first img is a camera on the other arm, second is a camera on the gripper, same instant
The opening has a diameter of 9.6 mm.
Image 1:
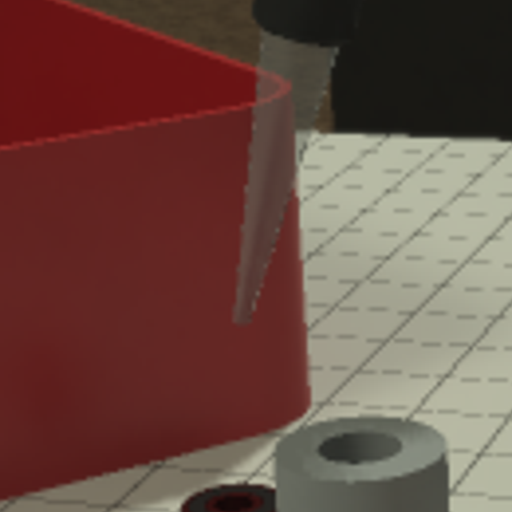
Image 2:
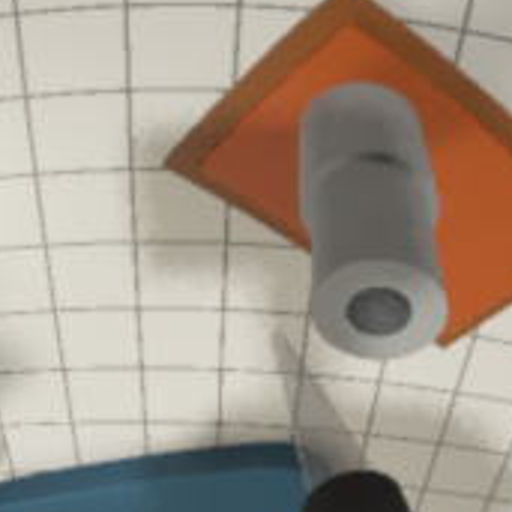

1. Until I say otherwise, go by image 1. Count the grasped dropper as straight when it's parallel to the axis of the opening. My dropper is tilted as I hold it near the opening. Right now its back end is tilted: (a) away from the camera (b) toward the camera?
b
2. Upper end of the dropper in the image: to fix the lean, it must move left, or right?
left
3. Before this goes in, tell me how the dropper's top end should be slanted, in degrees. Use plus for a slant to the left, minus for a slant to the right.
+15°
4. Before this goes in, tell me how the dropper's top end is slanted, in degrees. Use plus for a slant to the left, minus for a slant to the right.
-15°
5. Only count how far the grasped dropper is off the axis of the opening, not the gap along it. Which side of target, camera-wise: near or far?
Far.
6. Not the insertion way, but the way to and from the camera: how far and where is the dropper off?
8.3 mm too far from the camera
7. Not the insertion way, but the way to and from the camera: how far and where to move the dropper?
8.3 mm closer to the camera
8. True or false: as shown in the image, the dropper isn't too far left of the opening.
False
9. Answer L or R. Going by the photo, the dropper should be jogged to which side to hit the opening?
R
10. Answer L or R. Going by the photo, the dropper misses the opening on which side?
L
